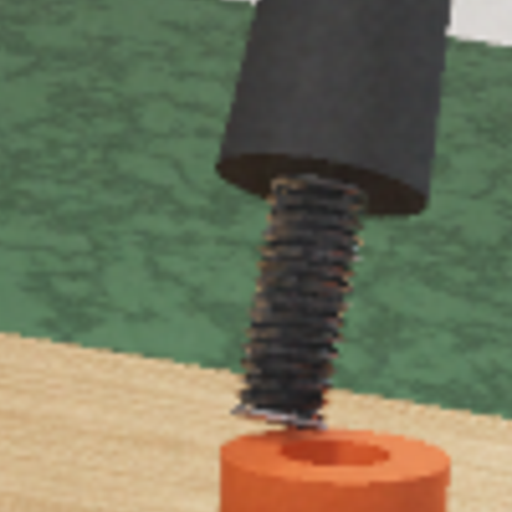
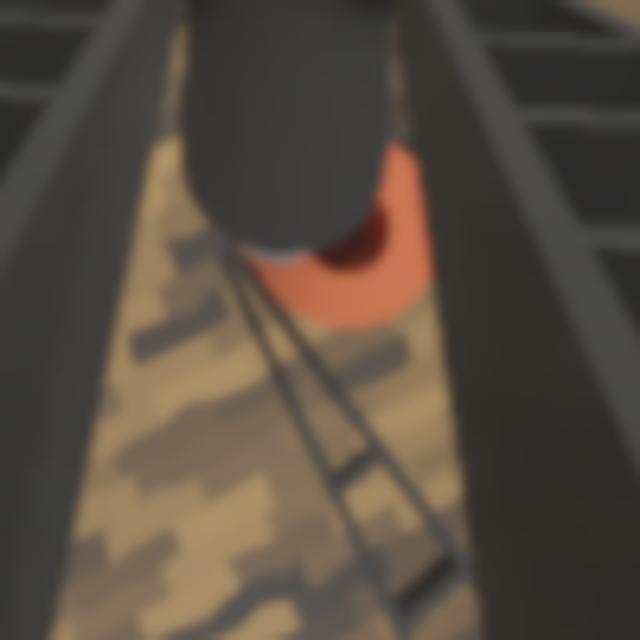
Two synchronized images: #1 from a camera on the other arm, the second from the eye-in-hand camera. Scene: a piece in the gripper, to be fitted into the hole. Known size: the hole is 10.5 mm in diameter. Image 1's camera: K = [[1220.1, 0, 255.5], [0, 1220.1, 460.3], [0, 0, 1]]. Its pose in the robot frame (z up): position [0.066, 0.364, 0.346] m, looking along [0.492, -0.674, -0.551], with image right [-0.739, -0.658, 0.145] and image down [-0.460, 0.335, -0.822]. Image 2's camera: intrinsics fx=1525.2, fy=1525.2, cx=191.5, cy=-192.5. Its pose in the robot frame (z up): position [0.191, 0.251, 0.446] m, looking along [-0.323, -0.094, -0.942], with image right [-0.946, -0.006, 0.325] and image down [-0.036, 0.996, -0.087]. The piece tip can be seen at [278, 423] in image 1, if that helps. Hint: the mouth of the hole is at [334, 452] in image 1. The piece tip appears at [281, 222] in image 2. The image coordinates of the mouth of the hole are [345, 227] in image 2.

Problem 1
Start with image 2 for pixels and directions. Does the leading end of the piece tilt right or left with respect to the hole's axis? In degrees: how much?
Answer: right, 2.9 degrees
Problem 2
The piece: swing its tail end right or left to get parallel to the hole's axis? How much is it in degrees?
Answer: right, 2.9 degrees
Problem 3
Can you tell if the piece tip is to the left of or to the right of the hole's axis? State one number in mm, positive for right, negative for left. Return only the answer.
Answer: -7.5
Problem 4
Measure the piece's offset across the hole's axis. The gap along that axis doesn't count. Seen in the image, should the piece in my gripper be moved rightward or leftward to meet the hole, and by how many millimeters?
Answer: Rightward, 7.5 mm
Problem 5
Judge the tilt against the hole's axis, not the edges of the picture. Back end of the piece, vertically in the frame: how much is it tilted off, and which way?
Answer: 17.2°, up
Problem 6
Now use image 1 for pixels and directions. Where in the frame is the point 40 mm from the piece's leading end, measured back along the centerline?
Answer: [352, 22]
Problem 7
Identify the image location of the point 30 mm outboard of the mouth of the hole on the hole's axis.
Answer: [348, 119]
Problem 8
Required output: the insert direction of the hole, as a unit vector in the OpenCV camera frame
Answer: [-0.02, 0.97, 0.24]
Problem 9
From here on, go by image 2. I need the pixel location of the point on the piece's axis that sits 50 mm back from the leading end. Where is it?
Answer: [286, 38]
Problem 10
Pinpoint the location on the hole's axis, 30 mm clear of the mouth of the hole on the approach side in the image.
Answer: [380, 226]
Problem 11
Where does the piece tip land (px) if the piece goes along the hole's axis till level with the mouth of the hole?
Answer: [280, 222]
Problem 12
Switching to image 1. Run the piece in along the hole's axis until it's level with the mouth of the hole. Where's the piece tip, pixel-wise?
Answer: [277, 438]
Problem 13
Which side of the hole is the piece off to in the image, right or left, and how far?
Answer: Left, 5.5 mm
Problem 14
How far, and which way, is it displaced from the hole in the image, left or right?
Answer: 5.5 mm left
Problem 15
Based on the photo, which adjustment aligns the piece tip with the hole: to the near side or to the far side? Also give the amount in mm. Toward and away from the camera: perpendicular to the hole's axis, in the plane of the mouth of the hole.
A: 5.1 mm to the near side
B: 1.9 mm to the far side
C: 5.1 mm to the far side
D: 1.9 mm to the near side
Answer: A
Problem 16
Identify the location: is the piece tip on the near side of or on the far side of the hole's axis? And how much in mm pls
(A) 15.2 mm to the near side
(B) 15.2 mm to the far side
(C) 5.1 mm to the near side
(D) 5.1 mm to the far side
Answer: D
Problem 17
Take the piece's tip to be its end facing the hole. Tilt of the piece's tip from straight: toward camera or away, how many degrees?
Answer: Toward, 15.4°
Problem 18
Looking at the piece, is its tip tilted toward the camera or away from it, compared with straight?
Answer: toward
